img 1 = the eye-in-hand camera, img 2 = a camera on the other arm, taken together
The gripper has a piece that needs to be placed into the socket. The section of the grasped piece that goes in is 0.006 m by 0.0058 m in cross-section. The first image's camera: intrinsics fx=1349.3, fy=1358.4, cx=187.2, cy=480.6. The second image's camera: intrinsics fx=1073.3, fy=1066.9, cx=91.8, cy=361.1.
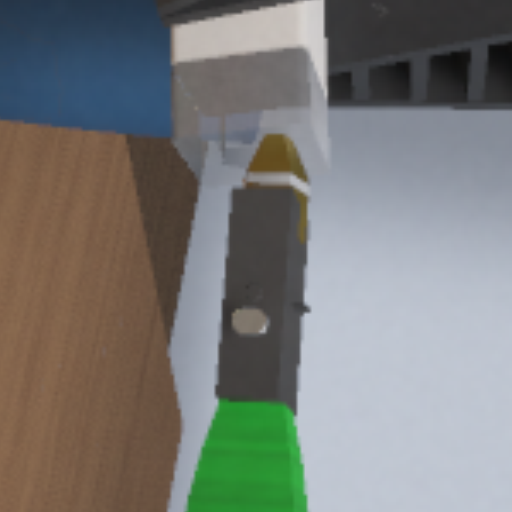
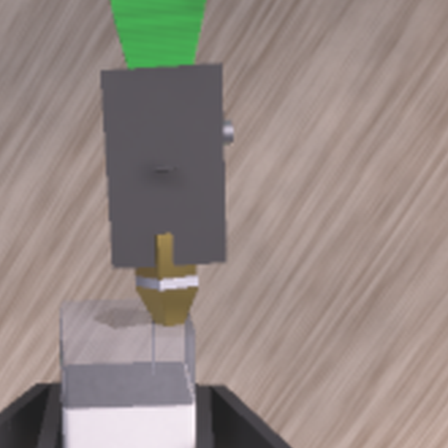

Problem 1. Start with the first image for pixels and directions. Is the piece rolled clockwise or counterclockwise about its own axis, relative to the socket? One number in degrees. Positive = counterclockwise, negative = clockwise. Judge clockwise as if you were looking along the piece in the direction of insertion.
-2

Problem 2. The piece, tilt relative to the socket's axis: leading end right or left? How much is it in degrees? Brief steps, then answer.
Leading end at x=276, y=138
30 mm back along its center line: x=251, y=478
If it were straight, that would be at x=286, y=477
The difference has a component of 34.7 px left
At about 11.67 px/mm, that's 34.7 / 11.67 = 3.0 mm
Its back end leans asin(3.0 / 30) = 6° that way, so its leading end points right
Answer: Right, 6°

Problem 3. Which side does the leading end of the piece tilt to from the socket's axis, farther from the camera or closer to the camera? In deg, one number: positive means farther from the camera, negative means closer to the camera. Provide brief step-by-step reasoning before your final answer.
If it were straight, the piece would be seen about 68° from end-on
It's seen about 71° from end-on
Its back end leans 71 - 68 = 3° farther from the camera, so its leading end points closer to the camera
Answer: -3

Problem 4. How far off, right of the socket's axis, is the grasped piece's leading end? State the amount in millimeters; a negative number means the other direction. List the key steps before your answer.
Leading end at x=276, y=138, socket at x=253, y=157
Gap along the axis ≈ 0.3 mm
Pushed straight in, it lands at x=276, y=135
Its miss has a component of 24.0 px right
Scale that way ≈ 11.12 px/mm
Offset = 24.0 / 11.12 = 2.2 mm
Answer: 2.2

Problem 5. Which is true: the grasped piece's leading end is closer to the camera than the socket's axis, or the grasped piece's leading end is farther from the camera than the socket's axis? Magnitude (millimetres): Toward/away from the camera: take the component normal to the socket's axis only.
Closer, 4.7 mm
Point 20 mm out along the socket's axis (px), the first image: x=258, y=371
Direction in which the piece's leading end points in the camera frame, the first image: [0.08, -0.99, 0.08]
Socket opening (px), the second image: x=125, y=317
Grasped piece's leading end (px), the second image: x=170, y=323
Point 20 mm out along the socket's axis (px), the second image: x=121, y=111
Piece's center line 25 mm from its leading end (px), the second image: x=159, y=53
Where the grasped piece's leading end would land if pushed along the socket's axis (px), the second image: x=170, y=326
